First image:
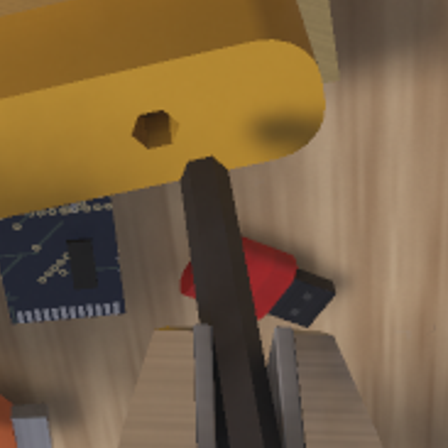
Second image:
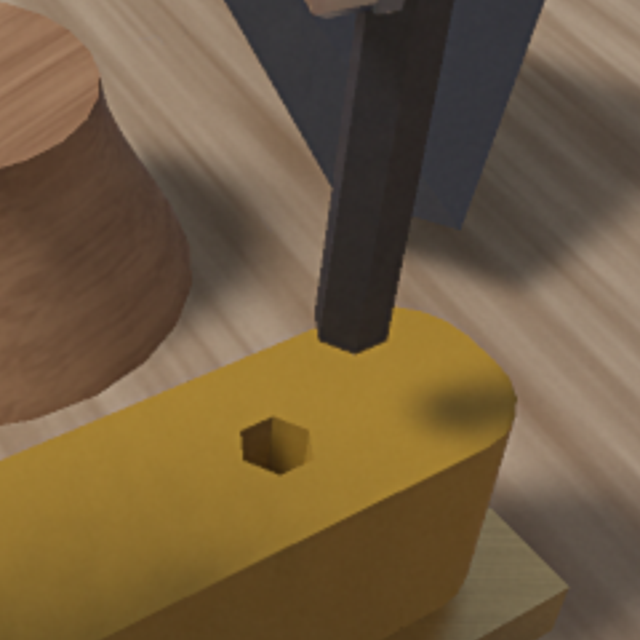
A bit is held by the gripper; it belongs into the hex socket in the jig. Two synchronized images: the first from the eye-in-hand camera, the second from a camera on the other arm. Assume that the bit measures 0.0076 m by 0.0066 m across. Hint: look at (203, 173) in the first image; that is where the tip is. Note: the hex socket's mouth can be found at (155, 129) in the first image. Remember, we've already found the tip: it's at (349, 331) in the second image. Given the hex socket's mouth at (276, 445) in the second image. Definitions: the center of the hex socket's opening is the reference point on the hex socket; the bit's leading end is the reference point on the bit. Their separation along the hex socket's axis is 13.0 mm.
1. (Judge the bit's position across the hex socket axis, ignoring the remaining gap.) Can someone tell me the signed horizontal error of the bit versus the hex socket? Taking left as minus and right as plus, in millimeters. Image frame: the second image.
+5.5 mm

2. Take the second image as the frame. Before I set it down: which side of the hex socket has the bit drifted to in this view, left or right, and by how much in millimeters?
Right, 5.5 millimeters

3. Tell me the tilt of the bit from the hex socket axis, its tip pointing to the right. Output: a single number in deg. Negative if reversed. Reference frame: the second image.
0

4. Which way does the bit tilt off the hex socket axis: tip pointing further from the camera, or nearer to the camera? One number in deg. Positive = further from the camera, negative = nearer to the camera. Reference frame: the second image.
0

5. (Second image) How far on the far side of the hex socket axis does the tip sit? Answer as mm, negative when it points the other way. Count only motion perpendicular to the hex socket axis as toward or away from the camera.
3.8

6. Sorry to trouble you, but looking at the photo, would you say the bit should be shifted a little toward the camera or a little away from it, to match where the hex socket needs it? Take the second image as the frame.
toward
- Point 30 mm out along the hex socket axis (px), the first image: (168, 250)
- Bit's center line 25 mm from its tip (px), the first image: (221, 283)
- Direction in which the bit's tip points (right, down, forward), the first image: [-0.03, -0.63, 0.77]
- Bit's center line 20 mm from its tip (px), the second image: (379, 153)
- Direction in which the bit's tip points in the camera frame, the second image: [-0.06, 0.67, 0.74]
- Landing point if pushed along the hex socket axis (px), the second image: (334, 426)
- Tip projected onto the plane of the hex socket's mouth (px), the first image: (196, 125)
